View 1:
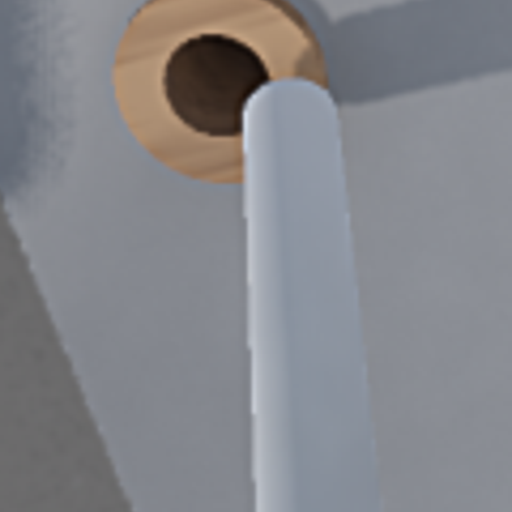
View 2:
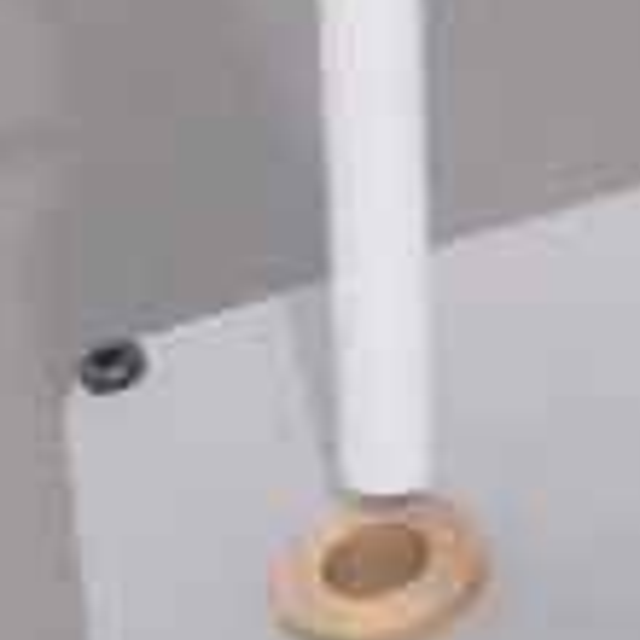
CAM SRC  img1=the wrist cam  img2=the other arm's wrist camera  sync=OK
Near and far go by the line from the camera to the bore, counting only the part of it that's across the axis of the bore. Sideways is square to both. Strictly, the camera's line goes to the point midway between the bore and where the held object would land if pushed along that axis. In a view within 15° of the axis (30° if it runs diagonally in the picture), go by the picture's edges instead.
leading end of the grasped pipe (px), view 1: [290, 118]
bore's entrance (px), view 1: [217, 85]
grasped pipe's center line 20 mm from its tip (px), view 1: [303, 296]
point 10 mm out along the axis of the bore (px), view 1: [188, 144]
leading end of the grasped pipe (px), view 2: [385, 473]
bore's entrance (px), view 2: [375, 560]
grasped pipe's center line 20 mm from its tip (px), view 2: [378, 234]
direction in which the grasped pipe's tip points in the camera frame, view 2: [0.07, 0.87, 0.49]
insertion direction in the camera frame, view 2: [0.28, 0.75, 0.60]
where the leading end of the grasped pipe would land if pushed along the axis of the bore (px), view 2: [394, 506]
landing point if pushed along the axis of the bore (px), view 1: [297, 98]

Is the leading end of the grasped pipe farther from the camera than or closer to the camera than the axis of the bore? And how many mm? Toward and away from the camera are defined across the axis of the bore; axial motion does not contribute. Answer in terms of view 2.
5.9 mm farther

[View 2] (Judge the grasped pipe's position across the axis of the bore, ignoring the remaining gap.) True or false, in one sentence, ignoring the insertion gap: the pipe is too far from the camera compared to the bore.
True, it is too far from the camera.

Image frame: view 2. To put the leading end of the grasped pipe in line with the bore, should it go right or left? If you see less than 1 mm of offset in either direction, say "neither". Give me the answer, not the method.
left

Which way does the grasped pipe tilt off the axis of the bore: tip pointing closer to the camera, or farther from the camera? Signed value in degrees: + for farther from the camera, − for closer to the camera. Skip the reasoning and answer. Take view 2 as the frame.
-8.6

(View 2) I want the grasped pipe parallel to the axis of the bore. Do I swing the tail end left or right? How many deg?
12.8 degrees left

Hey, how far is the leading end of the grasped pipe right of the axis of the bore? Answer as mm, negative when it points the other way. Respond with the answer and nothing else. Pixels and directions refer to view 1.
6.2

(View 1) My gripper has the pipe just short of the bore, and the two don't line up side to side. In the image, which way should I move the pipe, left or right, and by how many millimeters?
Left, 6.2 mm
